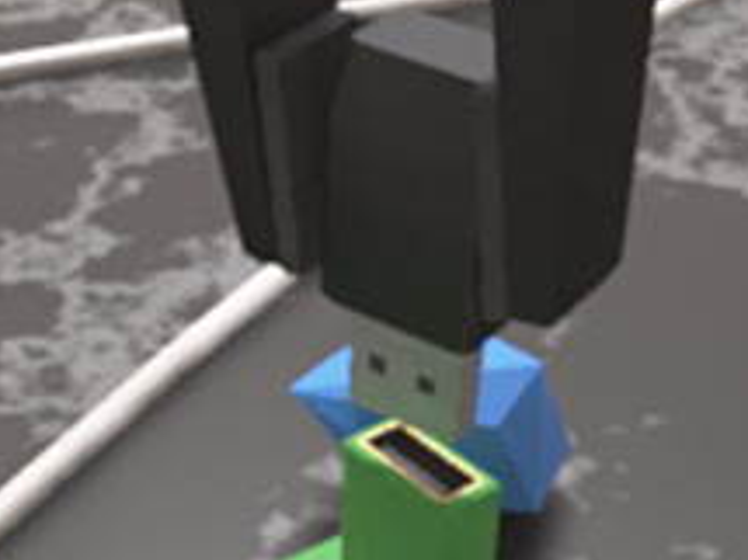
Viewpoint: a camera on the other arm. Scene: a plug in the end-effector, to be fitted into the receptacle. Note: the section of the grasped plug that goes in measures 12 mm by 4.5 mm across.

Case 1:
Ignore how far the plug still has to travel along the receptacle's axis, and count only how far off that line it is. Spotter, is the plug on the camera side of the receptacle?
Yes

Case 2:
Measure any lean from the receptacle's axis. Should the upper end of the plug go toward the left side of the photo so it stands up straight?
Yes

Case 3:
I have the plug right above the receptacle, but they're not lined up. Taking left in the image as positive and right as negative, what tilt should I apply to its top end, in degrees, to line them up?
1.9°

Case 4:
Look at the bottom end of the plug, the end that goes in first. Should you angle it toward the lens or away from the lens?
toward

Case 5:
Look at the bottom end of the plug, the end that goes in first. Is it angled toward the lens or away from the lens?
away

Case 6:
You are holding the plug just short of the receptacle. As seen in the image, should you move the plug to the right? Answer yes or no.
Yes

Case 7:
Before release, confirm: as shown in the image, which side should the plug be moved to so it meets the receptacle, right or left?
Right

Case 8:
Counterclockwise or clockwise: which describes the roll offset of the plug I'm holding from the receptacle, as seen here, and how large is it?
Counterclockwise, 16.7°.
